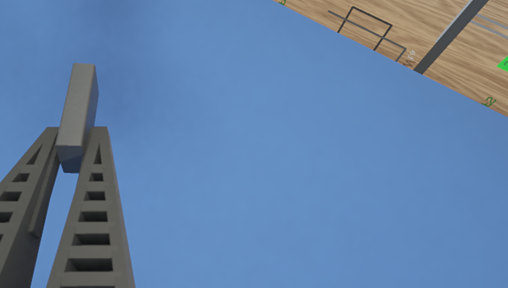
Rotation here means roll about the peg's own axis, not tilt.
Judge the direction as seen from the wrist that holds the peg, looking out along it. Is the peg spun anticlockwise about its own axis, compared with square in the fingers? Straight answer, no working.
No
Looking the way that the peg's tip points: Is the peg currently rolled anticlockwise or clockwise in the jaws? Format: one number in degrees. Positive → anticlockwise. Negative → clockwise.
-7.1
